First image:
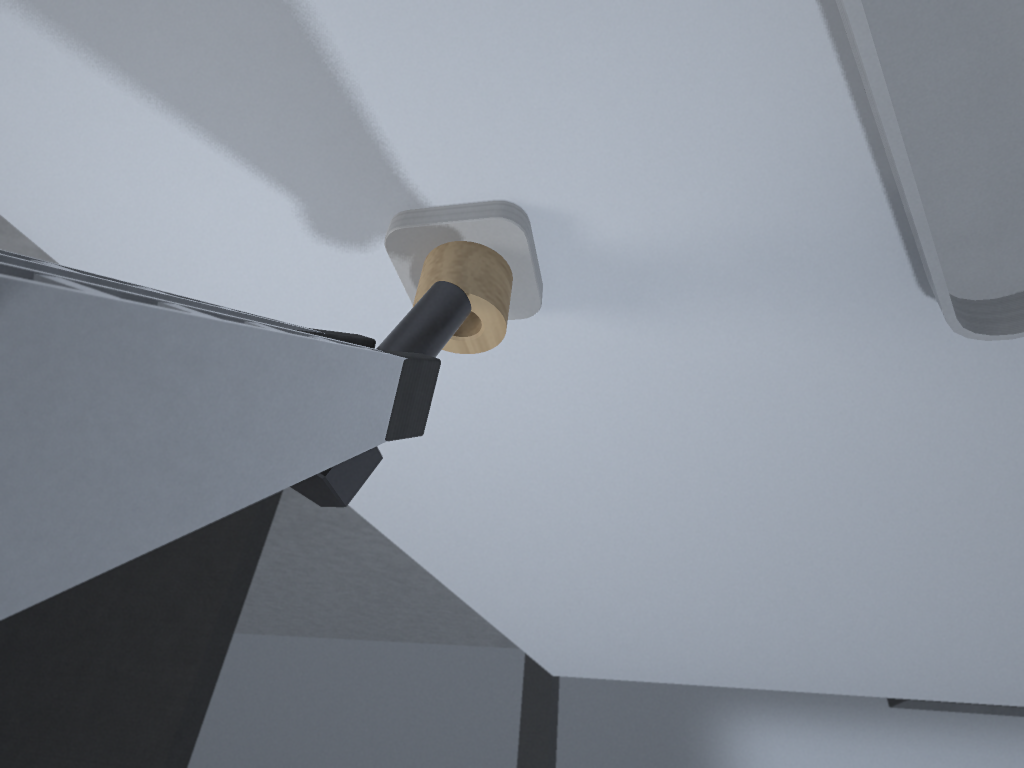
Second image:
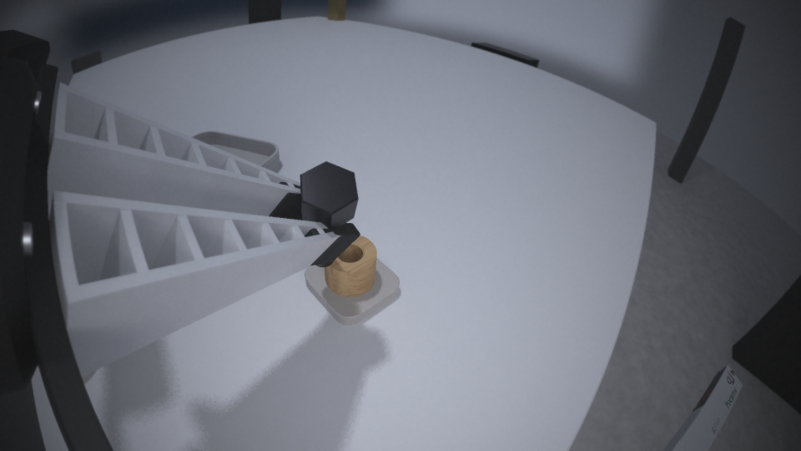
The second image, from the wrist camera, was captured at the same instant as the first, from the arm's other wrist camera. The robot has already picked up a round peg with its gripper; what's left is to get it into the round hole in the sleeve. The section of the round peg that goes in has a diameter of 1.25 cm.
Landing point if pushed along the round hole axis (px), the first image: [455, 288]
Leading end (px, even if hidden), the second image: [322, 256]
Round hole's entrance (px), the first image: [458, 324]
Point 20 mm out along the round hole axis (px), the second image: [350, 223]
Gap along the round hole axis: 3.5 mm
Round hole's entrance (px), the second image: [350, 252]
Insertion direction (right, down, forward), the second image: [-0.11, 0.75, 0.65]
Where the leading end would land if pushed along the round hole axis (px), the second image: [323, 261]
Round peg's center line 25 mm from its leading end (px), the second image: [324, 234]
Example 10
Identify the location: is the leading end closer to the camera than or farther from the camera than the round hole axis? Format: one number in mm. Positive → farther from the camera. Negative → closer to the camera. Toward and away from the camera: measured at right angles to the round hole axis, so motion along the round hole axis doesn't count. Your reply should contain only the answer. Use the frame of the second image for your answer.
-6.0
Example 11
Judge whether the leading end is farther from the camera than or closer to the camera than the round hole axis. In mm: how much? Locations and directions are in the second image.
6.0 mm closer
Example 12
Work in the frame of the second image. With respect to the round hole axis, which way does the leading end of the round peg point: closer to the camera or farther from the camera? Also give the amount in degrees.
21.4° farther
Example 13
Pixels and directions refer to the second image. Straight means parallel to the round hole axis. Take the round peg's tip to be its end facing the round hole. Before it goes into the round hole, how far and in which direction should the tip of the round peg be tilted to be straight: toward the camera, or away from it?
21.4° toward the camera
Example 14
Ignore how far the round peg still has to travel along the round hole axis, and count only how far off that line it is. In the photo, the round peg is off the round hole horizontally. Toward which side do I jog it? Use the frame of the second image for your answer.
The right side
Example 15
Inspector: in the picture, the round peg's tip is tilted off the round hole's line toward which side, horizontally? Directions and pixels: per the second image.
Left
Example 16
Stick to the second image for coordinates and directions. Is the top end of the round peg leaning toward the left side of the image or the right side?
Right side
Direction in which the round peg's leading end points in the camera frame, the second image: [-0.24, 0.46, 0.85]
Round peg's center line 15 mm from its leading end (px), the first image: [423, 332]
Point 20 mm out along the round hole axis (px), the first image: [448, 379]
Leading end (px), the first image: [453, 297]
